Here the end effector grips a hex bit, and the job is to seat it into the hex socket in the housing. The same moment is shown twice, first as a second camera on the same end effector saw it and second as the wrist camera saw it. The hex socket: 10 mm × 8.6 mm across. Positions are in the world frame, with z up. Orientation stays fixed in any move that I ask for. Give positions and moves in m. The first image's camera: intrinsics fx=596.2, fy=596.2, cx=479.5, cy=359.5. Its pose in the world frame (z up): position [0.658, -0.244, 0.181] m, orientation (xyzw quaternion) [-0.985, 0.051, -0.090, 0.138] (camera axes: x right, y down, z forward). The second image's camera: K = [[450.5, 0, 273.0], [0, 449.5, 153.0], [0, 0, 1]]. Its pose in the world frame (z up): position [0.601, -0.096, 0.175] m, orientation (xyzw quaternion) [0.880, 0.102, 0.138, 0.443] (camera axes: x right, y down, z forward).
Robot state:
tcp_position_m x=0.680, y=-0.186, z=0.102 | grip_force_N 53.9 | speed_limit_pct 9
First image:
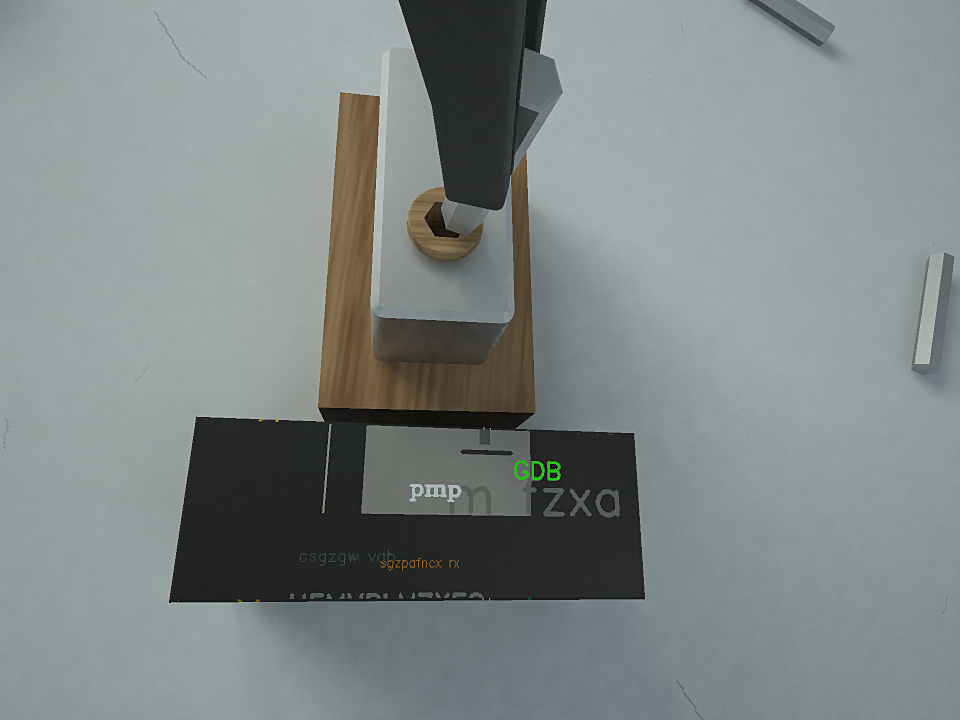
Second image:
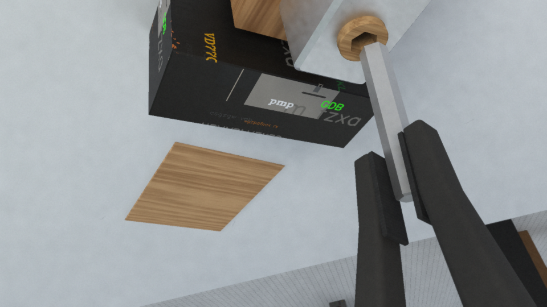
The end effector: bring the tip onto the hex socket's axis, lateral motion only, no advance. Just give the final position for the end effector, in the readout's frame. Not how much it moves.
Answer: x=0.677, y=-0.186, z=0.102
